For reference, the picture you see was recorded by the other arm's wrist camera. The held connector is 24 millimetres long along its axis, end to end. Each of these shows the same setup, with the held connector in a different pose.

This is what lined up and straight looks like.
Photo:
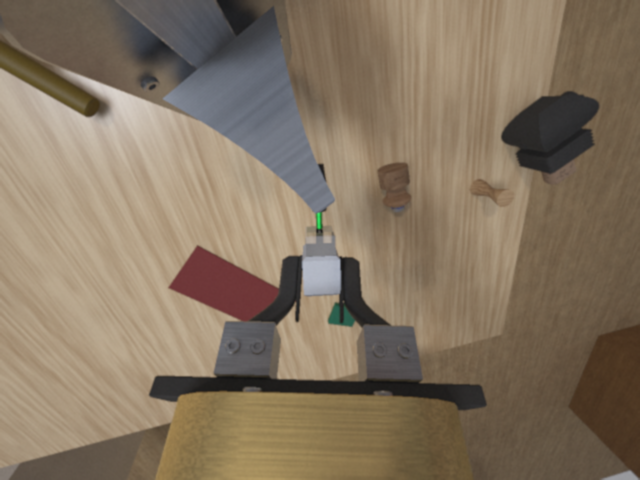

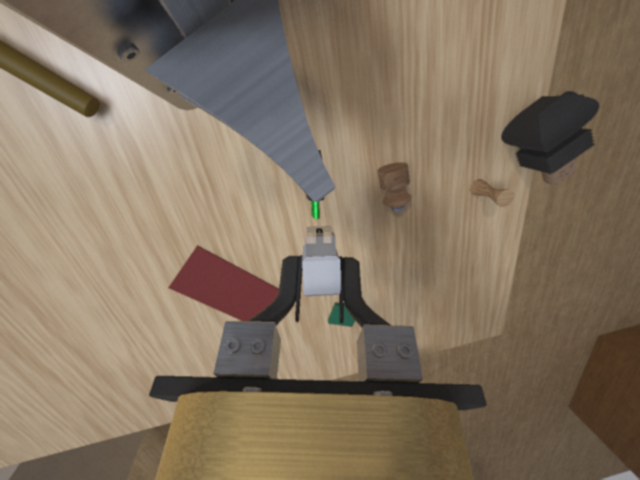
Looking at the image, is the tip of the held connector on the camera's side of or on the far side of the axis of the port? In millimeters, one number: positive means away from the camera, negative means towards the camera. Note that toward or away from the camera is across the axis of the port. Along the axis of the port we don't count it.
-4
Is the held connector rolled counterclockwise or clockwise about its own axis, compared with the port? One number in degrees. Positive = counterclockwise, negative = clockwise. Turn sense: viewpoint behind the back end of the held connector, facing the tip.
7
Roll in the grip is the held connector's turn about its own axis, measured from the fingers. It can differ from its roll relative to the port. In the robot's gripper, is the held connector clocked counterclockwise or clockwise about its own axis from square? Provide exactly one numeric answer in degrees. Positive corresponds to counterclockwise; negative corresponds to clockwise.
0
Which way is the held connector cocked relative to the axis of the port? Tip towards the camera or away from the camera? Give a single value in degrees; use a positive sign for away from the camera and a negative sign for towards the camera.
0
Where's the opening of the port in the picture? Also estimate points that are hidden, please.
(319, 230)

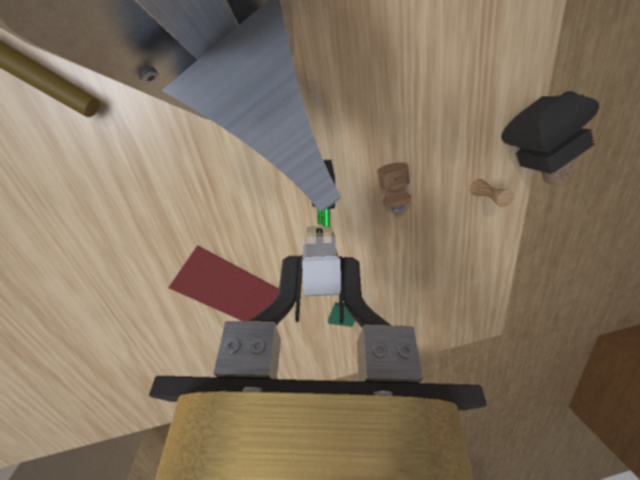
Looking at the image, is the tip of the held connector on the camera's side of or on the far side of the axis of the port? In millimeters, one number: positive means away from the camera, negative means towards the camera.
-3
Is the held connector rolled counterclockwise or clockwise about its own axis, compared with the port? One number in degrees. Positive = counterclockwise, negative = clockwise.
25
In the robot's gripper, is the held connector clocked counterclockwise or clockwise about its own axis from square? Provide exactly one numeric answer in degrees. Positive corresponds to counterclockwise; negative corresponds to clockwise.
25
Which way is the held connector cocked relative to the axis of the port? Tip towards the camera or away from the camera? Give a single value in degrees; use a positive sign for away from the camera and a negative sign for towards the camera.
0
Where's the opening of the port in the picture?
(319, 230)

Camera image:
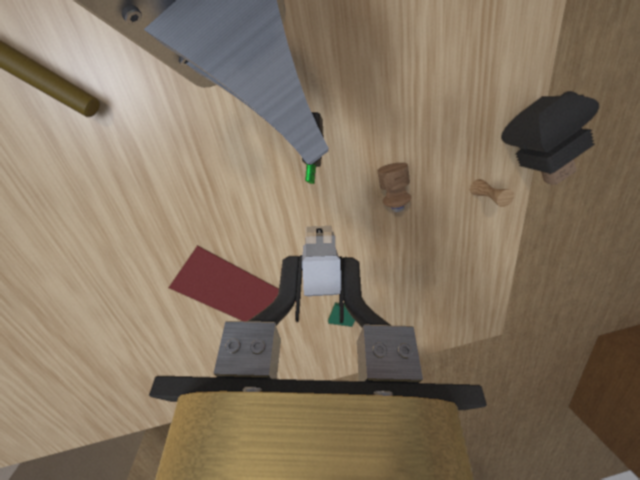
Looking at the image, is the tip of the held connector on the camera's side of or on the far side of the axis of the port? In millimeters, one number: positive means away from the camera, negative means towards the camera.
-2
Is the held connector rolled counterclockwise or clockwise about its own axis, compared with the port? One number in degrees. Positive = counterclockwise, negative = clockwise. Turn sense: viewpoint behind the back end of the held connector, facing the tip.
-14
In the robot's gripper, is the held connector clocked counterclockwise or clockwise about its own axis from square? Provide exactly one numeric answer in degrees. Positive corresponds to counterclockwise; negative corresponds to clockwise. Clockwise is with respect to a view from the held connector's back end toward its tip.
-15
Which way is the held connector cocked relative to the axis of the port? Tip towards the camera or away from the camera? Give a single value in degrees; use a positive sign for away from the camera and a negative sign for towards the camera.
-11
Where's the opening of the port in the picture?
(319, 230)

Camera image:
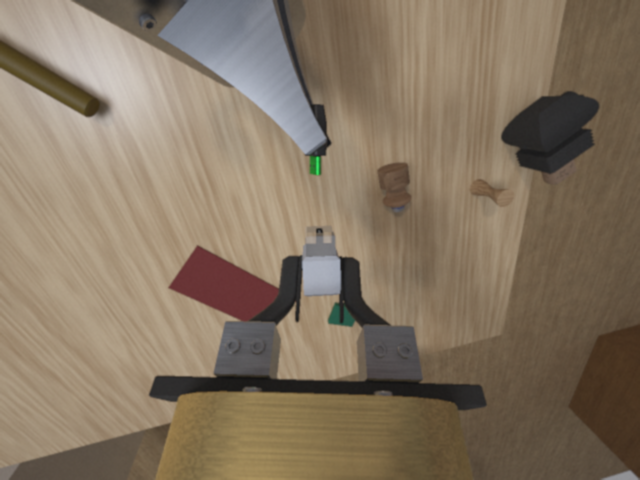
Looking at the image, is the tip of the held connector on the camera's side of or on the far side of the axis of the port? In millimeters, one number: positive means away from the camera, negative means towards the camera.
3
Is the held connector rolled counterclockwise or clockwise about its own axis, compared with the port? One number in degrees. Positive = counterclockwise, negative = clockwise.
21
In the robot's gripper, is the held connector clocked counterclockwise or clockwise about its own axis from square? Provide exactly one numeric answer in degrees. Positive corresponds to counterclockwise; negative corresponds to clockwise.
32
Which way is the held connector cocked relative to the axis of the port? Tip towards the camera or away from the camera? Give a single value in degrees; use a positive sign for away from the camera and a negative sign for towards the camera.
2
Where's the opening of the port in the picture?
(319, 230)

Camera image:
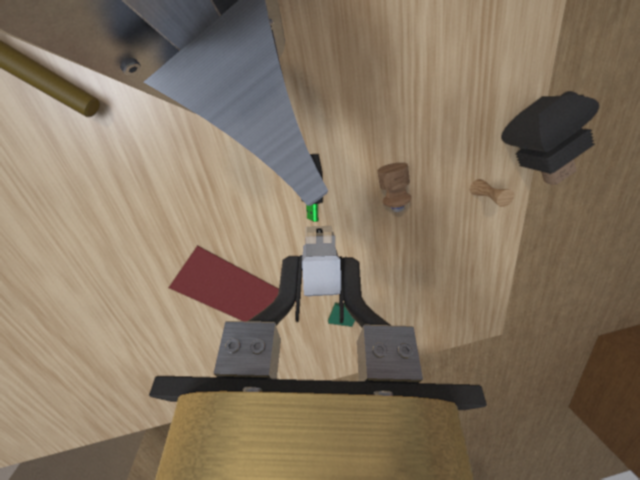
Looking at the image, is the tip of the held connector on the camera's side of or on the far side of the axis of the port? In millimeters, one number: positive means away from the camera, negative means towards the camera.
-3
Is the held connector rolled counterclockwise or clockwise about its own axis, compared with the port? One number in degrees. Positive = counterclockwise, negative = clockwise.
22
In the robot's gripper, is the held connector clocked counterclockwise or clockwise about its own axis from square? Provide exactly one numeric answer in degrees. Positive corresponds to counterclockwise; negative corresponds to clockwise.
22
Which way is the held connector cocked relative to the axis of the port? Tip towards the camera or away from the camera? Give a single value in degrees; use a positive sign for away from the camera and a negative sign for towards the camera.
0
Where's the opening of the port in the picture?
(319, 230)
